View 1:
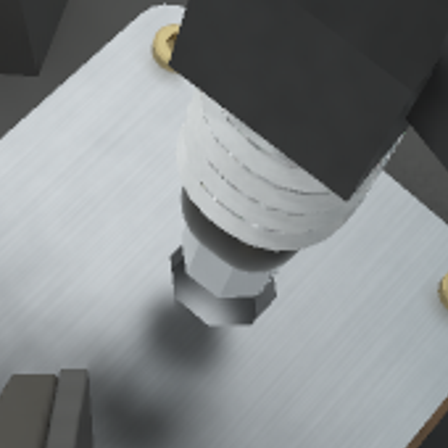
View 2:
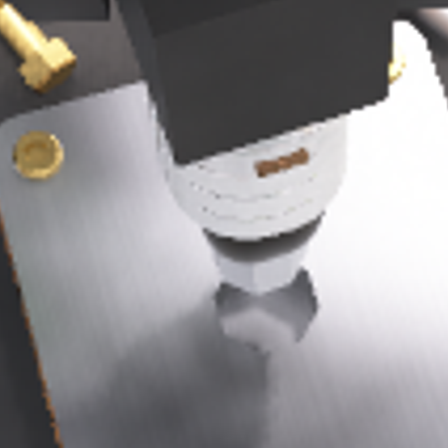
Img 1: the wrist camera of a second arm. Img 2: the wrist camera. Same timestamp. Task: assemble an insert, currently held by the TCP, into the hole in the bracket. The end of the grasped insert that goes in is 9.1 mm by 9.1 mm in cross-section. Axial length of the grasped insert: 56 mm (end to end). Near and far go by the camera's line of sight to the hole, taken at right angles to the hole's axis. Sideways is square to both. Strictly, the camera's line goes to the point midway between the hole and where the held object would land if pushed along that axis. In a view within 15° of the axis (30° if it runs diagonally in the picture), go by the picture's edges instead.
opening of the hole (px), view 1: [223, 276]
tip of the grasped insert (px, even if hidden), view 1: [230, 253]
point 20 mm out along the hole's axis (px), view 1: [279, 181]
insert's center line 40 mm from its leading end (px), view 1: [330, 45]
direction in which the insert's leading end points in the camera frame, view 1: [-0.21, 0.33, 0.92]
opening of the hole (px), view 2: [266, 301]
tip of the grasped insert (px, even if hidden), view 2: [258, 251]
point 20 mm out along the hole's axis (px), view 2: [265, 240]
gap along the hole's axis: 9.1 mm
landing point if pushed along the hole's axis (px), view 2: [259, 278]
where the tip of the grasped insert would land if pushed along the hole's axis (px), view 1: [207, 294]
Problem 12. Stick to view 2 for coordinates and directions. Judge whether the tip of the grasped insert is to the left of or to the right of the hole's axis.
left
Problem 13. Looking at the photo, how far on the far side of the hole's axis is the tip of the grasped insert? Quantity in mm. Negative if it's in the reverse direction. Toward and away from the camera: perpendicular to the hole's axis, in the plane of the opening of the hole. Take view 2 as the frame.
2.6
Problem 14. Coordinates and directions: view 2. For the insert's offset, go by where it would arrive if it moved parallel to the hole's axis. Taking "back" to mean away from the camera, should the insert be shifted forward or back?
forward
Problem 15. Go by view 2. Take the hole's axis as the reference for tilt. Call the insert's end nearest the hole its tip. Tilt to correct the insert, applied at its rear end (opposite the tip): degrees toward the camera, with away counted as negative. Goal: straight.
5.8°
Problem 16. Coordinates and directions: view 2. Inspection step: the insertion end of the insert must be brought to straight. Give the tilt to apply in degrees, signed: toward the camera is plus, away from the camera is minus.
-5.8°
